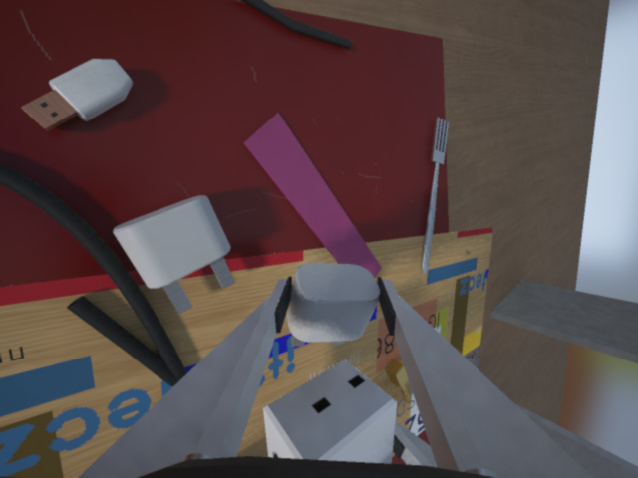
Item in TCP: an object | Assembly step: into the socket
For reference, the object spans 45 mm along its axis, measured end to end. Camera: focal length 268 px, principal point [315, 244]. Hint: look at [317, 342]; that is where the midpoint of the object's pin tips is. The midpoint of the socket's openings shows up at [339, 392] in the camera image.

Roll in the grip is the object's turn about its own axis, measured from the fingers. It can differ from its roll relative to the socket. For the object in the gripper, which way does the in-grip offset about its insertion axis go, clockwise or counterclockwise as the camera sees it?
counterclockwise
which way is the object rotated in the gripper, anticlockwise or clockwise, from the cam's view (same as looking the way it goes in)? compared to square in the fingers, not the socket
anticlockwise
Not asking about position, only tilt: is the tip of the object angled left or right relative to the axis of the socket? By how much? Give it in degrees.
13.7° left
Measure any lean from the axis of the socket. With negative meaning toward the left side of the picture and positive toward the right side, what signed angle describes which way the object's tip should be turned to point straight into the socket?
+13.7°
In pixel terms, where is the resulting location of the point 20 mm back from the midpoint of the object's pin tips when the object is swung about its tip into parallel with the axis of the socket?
[316, 309]
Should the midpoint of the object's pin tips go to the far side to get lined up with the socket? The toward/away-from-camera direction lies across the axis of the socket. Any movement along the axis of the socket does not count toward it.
no
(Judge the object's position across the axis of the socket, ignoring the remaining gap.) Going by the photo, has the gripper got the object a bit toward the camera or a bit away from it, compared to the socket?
A bit away from the camera, 19.6 mm.
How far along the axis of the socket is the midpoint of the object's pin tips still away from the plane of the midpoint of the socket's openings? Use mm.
13.2 mm
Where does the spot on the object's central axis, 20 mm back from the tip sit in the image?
[326, 317]
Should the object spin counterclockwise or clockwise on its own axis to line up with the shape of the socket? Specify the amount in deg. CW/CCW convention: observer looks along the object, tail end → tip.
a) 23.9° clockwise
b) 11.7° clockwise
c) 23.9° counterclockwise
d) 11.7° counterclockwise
c
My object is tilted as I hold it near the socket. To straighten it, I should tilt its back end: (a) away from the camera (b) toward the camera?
a
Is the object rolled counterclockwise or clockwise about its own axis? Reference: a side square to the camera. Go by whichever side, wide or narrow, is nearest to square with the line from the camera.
counterclockwise
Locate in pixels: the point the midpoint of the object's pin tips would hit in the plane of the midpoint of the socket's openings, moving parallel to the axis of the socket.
[317, 362]
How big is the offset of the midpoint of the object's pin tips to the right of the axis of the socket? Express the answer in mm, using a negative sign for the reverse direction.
-10.9
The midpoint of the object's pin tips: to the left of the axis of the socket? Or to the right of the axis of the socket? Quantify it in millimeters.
10.9 mm left
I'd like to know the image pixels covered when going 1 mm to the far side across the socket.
1.8
